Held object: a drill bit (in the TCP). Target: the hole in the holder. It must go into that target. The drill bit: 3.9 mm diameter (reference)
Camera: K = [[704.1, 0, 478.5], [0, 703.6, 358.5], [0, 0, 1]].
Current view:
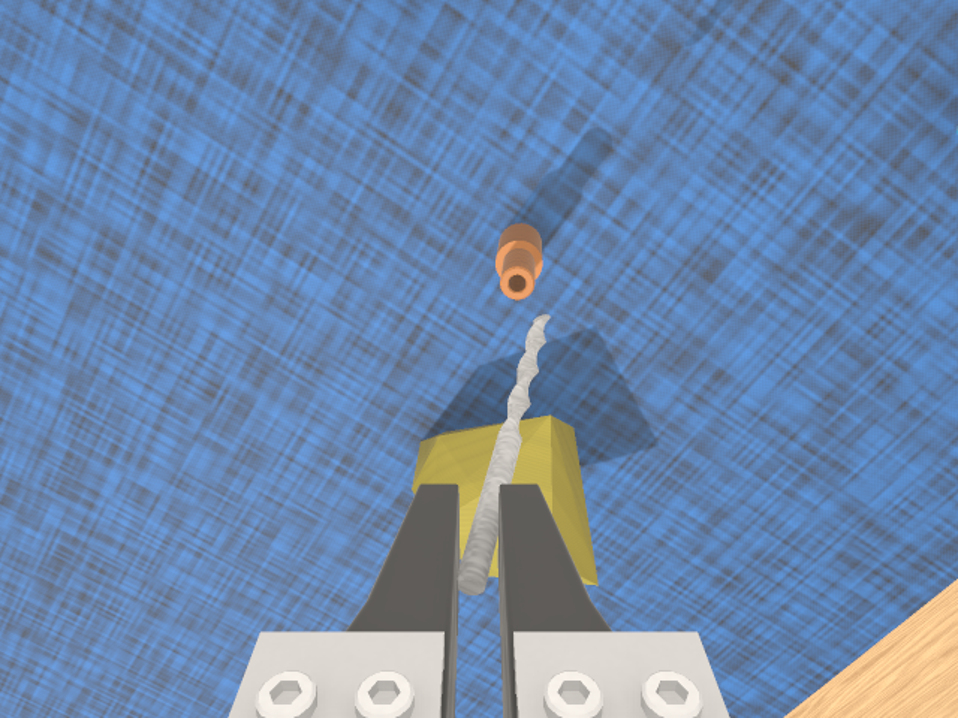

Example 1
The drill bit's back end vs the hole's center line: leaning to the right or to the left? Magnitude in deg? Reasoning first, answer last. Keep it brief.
Leading end at (541,319)
50 mm back along its center line: (492,501)
If it were straight, that would be at (544,448)
The difference has a component of 51.0 px to the left
At about 7.17 px/mm, that's 51.0 / 7.17 = 7.1 mm
Its back end leans asin(7.1 / 50) = 8° that way, so its leading end points to the right
Answer: Left, 8 degrees

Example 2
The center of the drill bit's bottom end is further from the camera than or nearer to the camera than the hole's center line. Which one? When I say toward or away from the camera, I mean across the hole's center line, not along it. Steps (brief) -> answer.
Leading end at (541,319), hole at (517,283)
Gap along the axis ≈ 29.2 mm
Pushed straight in, it lands at (540,276)
Its miss has a component of 8.0 px nearer to the camera
Scale that way ≈ 4.02 px/mm
Offset = 8.0 / 4.02 = 2.0 mm
Answer: Nearer

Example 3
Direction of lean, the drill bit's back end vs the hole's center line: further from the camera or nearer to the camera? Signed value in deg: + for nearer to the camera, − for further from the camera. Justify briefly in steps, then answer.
Leading end at (541,319)
50 mm back along its center line: (492,501)
If it were straight, that would be at (544,448)
The difference has a component of 60.2 px further from the camera
At about 6.07 px/mm, that's 60.2 / 6.07 = 9.9 mm
Its back end leans asin(9.9 / 50) = 11° that way, so its leading end points nearer to the camera
Answer: -11
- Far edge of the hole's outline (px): (517,292)
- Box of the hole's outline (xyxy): [508, 275, 526, 292]
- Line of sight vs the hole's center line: 18 degrees
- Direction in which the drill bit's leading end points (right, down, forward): [0.21, -0.57, 0.79]
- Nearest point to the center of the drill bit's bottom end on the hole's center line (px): (514,327)
